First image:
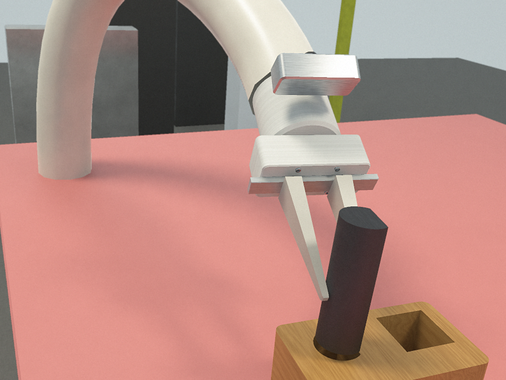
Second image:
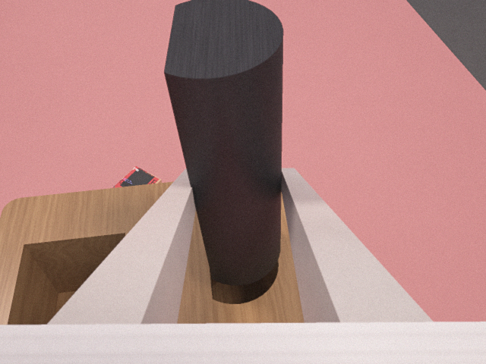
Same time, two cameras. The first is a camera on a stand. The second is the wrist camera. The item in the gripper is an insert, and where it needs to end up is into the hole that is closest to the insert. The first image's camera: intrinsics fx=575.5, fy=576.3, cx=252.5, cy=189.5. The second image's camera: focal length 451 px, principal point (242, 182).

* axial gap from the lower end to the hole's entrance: 8 mm
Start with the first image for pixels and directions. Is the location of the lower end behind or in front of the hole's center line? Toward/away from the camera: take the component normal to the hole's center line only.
in front
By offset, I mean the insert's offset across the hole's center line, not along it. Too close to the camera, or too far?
Too close.
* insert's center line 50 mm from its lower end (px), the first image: (351, 283)
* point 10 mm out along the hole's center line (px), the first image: (339, 333)
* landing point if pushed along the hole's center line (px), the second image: (237, 255)
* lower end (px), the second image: (237, 246)
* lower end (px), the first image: (339, 339)
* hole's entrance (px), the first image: (337, 344)
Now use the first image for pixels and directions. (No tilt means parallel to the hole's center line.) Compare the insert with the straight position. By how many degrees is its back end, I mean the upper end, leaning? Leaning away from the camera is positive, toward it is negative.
+2°
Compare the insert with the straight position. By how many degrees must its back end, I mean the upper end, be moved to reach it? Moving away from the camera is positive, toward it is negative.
-2°
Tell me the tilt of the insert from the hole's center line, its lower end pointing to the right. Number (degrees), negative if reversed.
-3
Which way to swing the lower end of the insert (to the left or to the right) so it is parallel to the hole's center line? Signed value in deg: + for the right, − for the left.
3
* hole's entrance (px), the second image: (234, 263)
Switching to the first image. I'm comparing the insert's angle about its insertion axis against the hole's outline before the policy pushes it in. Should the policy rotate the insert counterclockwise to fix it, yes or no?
Yes.
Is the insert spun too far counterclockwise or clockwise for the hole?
Clockwise
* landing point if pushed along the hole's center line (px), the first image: (337, 347)
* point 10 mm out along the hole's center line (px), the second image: (234, 251)
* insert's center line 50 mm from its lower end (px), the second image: (228, 170)
